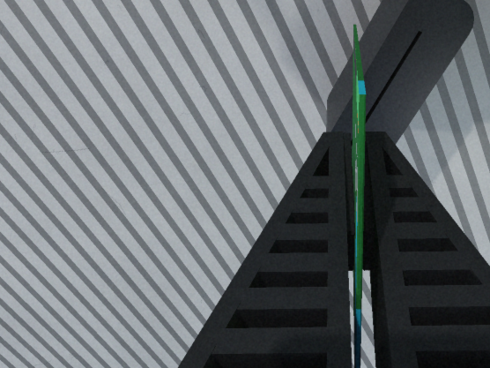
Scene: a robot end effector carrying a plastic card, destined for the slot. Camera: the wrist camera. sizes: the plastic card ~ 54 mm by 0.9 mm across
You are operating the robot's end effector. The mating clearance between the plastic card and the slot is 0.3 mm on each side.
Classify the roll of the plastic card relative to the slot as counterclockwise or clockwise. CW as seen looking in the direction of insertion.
Counterclockwise

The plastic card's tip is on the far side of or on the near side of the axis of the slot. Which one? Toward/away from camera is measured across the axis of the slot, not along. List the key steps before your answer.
Tip at [353, 104], slot at [380, 95]
Gap along the axis ≈ 12.2 mm
Pushed straight in, it lands at [352, 91]
Its miss has a component of 9.8 px to the near side
Scale that way ≈ 2.5 px/mm
Offset = 9.8 / 2.5 = 3.9 mm
=> Near side

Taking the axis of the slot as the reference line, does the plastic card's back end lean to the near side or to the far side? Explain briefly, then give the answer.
If it were straight, the plastic card would be seen about 23° from end-on
It's seen about 17° from end-on
Its back end leans 23 - 17 = 6° to the near side, so its tip points to the far side
=> Near side

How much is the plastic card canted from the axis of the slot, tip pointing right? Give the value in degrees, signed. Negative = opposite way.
1

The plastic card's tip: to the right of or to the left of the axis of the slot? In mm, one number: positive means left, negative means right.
10.0

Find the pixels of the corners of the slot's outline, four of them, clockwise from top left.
[417, 32], [420, 34], [348, 151], [345, 149]

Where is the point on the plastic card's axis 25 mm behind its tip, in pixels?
[354, 129]

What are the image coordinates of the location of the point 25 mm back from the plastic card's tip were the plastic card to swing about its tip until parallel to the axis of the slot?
[357, 138]

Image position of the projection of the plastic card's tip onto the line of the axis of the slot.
[384, 108]
